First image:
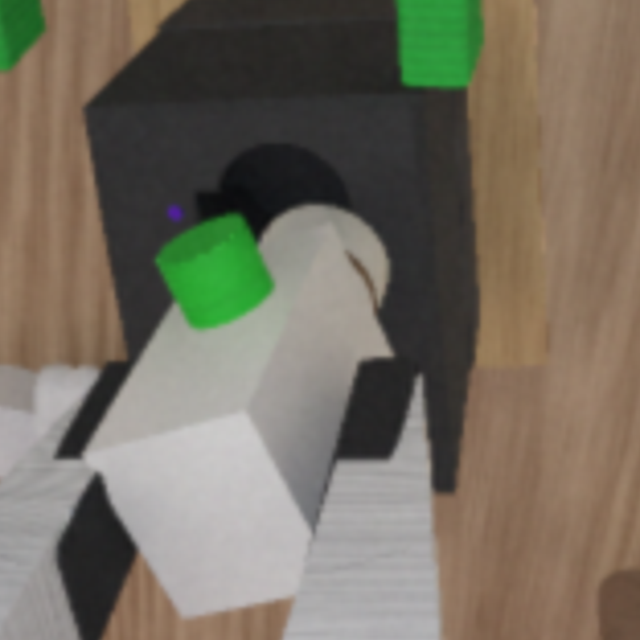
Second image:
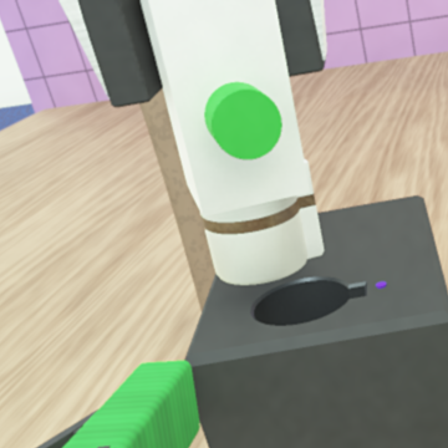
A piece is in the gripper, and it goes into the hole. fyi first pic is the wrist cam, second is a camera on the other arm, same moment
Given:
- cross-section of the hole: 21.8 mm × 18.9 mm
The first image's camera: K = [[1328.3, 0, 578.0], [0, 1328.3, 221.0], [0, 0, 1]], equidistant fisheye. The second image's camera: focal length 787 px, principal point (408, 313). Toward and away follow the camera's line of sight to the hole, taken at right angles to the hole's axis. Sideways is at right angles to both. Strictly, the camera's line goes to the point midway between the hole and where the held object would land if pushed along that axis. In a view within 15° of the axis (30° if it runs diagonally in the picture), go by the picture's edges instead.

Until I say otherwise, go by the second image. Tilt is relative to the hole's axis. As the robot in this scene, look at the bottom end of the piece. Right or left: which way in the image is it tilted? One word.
left
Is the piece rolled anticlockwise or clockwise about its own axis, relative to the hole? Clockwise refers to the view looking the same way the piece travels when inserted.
anticlockwise
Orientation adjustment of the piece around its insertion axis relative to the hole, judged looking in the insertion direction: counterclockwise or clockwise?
clockwise
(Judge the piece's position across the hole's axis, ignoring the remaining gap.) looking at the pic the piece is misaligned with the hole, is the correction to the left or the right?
to the right
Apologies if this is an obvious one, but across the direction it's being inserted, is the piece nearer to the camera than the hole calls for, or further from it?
further
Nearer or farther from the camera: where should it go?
nearer
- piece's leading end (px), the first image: (324, 262)
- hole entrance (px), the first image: (281, 209)
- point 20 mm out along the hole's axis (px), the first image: (251, 272)
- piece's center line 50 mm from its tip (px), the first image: (231, 476)
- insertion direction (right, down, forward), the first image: [-0.01, -0.41, 0.91]
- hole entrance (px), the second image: (301, 300)
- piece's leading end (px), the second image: (263, 265)
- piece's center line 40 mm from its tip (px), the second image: (216, 54)
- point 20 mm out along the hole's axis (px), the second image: (277, 202)
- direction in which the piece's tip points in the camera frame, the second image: [0.12, 0.88, 0.45]
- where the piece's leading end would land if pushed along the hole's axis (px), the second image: (270, 293)
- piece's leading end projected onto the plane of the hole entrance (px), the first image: (331, 244)
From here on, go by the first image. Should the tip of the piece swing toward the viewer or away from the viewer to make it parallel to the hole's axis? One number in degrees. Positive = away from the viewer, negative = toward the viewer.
+2
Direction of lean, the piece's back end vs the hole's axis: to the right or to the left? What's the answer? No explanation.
left
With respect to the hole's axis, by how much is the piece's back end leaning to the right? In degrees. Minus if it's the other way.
-2
